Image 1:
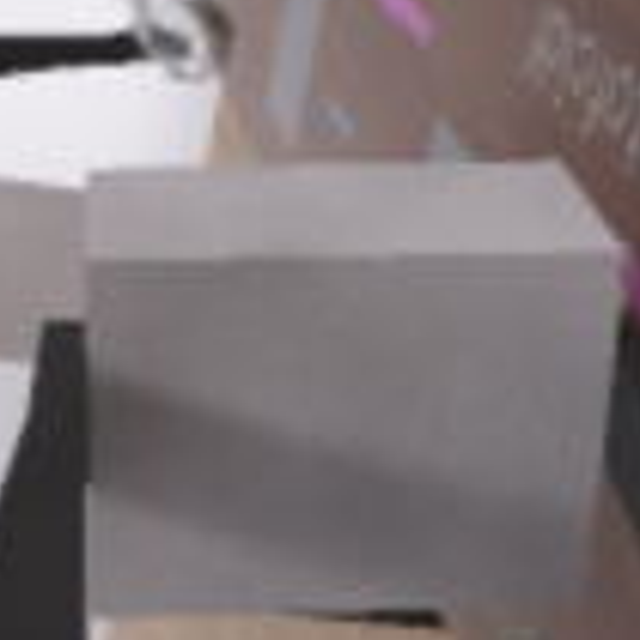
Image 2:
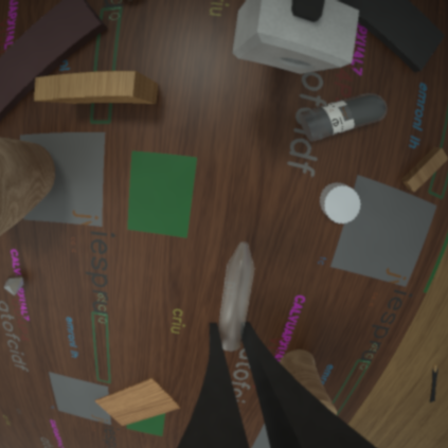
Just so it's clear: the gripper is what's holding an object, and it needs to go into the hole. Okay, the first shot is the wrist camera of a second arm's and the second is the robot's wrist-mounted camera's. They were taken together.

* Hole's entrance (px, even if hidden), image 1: [317, 364]
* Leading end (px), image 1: [209, 60]
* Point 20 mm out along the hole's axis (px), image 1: [292, 271]
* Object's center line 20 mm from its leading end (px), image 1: [177, 25]
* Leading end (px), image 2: [244, 242]
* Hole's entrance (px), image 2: [295, 63]
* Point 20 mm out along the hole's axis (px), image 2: [285, 116]
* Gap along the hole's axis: 68 mm
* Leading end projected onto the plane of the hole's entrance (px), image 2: [280, 56]
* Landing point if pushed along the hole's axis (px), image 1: [260, 289]
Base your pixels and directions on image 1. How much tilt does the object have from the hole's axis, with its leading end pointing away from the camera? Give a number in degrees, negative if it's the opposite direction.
-1
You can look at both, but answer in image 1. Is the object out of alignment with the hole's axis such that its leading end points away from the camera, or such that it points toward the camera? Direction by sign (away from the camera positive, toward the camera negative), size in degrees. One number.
-1
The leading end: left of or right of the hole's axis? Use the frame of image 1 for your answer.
Left
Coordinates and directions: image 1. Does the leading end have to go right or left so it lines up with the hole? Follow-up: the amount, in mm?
3 mm right
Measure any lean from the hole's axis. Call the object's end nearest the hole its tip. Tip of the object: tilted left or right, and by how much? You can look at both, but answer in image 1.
Right by 8°
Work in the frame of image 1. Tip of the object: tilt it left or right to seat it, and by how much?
Left by 8°
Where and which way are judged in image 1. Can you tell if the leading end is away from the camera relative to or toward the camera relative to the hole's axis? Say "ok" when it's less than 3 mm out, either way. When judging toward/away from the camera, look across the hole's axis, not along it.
Toward
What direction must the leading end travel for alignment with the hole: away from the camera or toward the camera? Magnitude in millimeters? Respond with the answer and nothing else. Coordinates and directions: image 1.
8 mm away
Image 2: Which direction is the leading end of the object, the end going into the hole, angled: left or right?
left
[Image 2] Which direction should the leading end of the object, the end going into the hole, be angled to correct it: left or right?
right
